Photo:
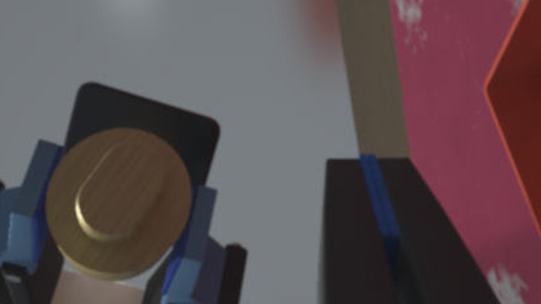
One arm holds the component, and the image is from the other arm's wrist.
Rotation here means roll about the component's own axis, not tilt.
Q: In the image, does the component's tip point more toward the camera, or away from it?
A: toward
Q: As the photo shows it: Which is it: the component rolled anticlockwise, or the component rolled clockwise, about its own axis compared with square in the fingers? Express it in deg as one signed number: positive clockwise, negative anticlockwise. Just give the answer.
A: 20
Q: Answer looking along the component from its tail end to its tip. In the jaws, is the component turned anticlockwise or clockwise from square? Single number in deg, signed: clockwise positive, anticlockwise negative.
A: -20
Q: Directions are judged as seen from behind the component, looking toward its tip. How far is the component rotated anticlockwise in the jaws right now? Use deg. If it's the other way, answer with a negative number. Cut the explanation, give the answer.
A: 20
